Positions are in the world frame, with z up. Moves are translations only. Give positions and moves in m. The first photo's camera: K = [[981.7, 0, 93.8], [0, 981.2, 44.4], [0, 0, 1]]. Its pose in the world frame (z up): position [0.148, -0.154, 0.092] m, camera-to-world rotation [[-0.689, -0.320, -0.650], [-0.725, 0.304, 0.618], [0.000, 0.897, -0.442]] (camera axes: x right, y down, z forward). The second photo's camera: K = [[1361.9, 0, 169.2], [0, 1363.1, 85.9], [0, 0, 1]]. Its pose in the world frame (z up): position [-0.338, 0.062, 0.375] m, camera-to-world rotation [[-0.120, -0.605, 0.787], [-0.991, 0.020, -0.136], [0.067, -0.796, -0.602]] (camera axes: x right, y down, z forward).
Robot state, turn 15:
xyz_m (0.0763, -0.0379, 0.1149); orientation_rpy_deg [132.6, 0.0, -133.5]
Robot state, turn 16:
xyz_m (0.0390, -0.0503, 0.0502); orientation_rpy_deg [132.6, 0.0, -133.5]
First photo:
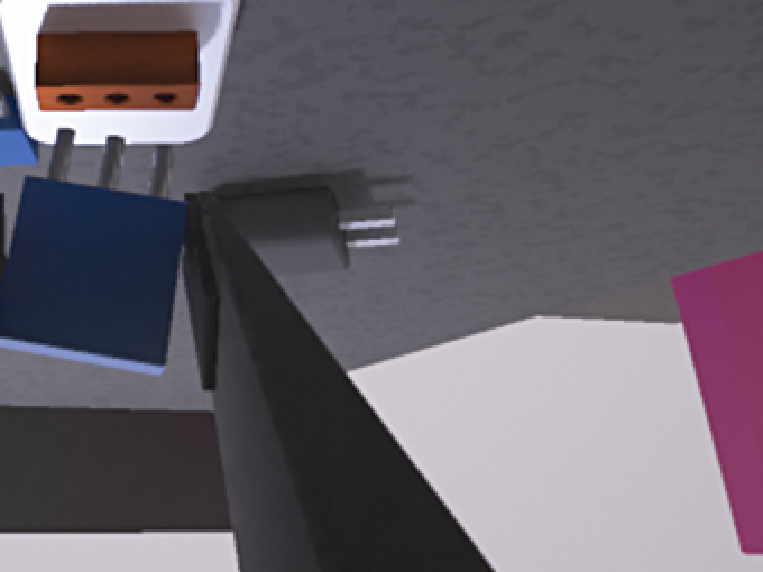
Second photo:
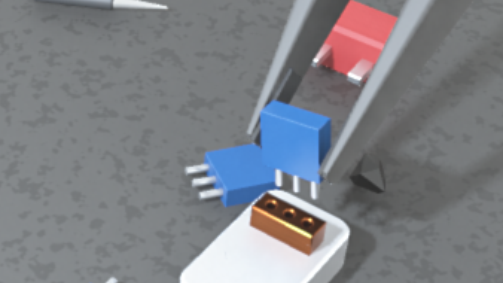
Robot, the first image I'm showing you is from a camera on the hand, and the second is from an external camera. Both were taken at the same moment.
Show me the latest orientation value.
[132.6, 0.0, -133.5]
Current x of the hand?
0.0390
